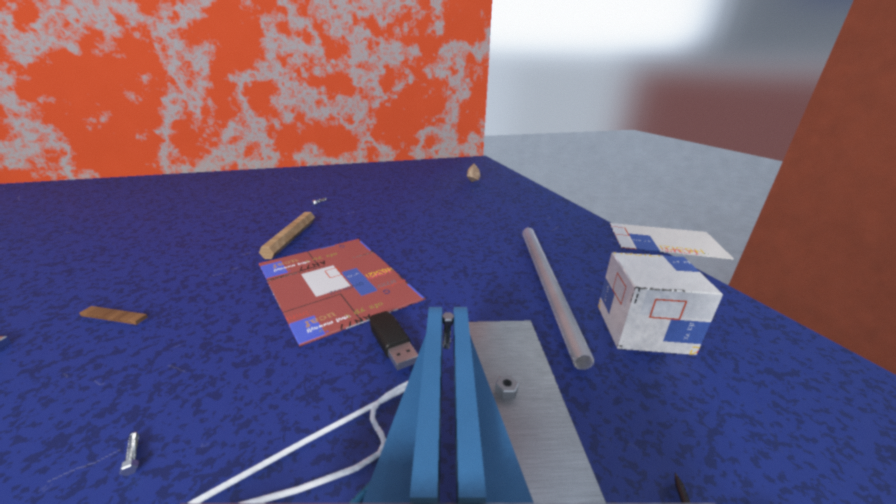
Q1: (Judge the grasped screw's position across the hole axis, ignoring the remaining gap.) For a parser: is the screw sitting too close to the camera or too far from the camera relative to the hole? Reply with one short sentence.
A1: It is too far from the camera.
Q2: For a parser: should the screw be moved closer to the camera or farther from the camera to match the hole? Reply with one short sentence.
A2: It should be moved closer to the camera.
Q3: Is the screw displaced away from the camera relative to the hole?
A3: Yes
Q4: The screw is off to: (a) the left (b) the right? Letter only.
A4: a
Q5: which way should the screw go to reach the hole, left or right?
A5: right
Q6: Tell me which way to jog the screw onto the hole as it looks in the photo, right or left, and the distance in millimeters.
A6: Right, 26.6 millimeters
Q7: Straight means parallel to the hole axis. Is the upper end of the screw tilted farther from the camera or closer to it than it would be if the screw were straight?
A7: closer
